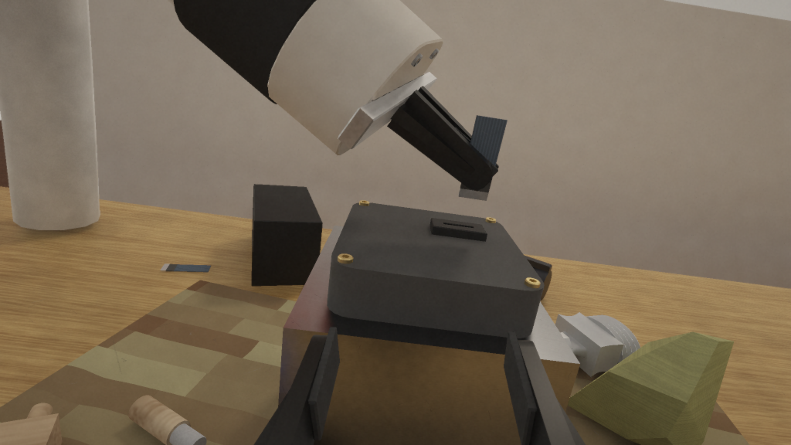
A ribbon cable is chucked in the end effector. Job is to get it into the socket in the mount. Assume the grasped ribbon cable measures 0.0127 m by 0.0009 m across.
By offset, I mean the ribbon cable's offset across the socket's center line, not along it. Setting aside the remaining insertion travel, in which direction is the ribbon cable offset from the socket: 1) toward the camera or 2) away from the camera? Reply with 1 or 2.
1
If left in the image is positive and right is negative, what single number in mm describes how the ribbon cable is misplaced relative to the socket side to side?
-3.8 mm
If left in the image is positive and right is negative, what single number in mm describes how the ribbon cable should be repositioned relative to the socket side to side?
+3.8 mm
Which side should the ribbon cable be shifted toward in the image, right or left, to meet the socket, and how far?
Left, 3.8 mm
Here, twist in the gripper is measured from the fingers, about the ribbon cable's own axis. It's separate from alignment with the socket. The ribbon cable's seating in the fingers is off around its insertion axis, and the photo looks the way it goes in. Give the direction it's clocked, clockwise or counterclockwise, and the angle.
counterclockwise, 12°
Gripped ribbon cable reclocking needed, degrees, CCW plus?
-12°
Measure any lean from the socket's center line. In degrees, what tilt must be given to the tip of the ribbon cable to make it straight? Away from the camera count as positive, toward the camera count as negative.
-10°
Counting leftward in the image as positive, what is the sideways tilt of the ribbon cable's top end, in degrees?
-2°
